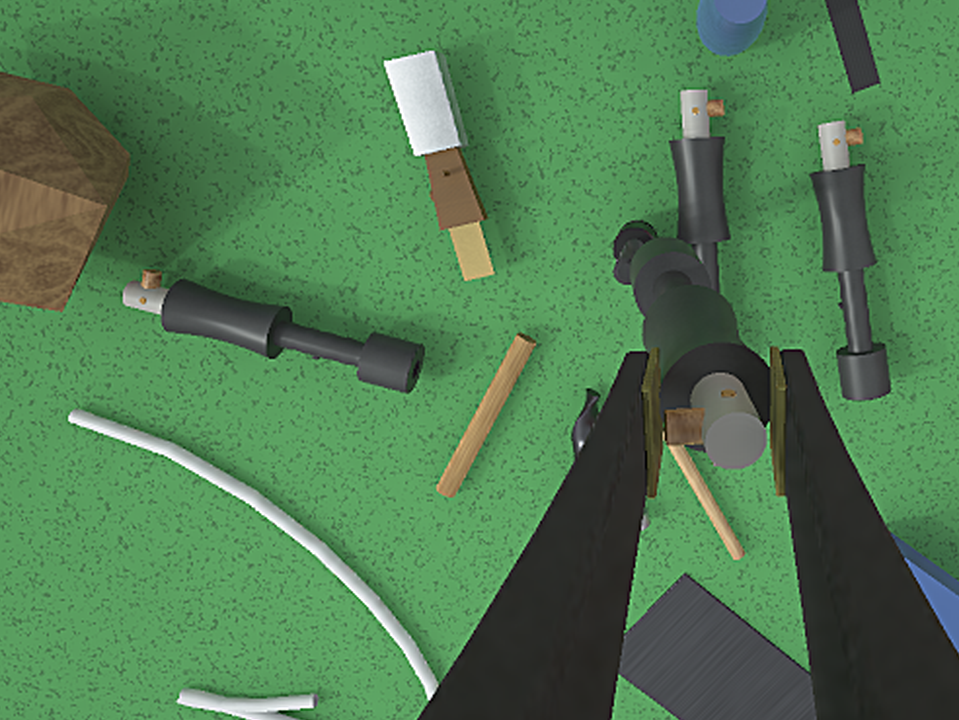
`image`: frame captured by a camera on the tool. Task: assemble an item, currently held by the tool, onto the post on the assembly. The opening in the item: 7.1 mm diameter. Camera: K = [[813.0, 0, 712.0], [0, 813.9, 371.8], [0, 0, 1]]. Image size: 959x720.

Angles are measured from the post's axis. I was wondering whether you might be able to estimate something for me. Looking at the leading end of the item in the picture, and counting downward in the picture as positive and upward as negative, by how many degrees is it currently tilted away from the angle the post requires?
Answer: -7°

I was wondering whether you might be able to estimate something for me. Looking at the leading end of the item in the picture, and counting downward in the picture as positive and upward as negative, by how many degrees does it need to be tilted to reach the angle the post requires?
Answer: +7°

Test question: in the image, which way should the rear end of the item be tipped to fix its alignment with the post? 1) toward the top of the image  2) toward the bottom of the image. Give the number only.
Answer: 1

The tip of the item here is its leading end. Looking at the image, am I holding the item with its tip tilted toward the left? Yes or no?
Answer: Yes

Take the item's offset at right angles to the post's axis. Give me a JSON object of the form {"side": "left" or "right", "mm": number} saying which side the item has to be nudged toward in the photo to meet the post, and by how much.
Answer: {"side": "left", "mm": 10}

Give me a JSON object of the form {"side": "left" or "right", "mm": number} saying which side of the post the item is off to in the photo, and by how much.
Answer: {"side": "right", "mm": 10}
